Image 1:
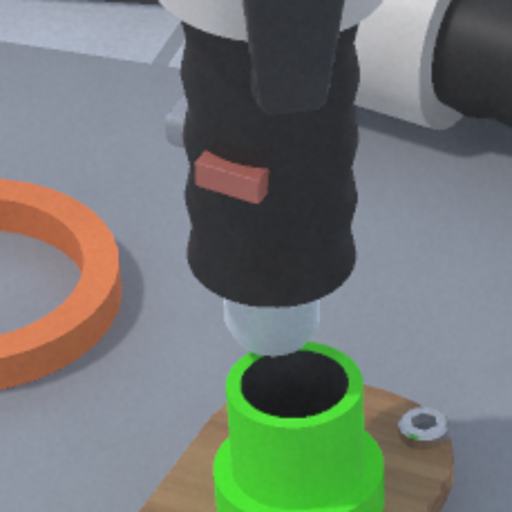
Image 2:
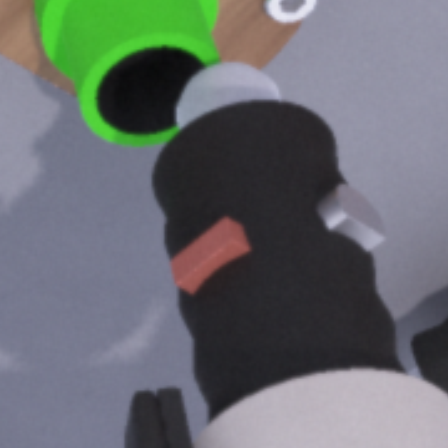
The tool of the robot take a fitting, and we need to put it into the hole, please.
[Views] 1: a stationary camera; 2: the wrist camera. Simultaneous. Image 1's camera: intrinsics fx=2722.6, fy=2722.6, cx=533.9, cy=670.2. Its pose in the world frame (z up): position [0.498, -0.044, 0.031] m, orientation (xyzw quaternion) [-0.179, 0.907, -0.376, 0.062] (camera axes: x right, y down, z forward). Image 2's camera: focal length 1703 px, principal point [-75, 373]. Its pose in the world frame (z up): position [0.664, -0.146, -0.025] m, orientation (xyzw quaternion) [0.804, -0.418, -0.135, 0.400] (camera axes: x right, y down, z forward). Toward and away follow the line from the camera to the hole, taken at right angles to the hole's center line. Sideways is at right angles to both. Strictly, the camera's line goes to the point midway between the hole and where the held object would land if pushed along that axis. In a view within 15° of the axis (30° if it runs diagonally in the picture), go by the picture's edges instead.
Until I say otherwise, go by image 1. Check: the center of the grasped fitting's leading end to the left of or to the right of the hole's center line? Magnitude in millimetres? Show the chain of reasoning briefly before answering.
Tip at [272, 331], hole at [294, 383]
Gap along the axis ≈ 2.1 mm
Pushed straight in, it lands at [273, 346]
Its miss has a component of 19.2 px to the left
Scale that way ≈ 9.46 px/mm
Offset = 19.2 / 9.46 = 2.0 mm
Answer: left, 2.0 mm
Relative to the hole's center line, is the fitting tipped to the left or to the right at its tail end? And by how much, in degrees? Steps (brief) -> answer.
Tip at [272, 331]
20 mm back along its center line: [271, 178]
If it were straight, that would be at [263, 174]
The difference has a component of 8.0 px to the right
At about 9.93 px/mm, that's 8.0 / 9.93 = 0.8 mm
Its tail end leans asin(0.8 / 20) = 2° that way, so its tip points to the left
Answer: right, 2°
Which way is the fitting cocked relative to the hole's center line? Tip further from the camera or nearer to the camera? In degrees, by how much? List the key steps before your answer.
If it were straight, the fitting would be seen about 52° from end-on
It's seen about 50° from end-on
Its tail end leans 52 - 50 = 2° nearer to the camera, so its tip points further from the camera
Answer: further, 2°
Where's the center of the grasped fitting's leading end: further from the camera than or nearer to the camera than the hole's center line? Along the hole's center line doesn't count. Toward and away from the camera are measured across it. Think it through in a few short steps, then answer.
Image 1: tip at [272, 331], hole at [294, 383]
Image 2: tip at [224, 93], hole at [152, 91]
Let g be the gap along the axis, d the offset away from image 1's camera, and s the offset to the right in image 1
s ≈ -2.0 mm
In image 1 it looks 5.6 mm out along the axis: 0.78 g + 0.63 d = 5.6
In image 2 it looks 6.5 mm across the axis (right is positive): 0.87 d - 0.49 s = 6.5
Solving: g = 2.1 mm, d = 6.3 mm
Answer: further
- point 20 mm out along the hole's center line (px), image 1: [286, 227]
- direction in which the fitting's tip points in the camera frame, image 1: [-0.07, 0.68, 0.73]
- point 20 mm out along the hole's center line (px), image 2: [196, 233]
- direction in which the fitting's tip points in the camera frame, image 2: [-0.07, -0.78, 0.62]
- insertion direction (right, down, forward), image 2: [-0.12, -0.76, 0.64]
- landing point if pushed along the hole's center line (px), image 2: [219, 80]
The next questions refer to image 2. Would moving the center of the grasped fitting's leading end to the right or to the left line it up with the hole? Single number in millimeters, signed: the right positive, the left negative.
-6.5
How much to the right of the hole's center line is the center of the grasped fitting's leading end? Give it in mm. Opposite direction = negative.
6.5
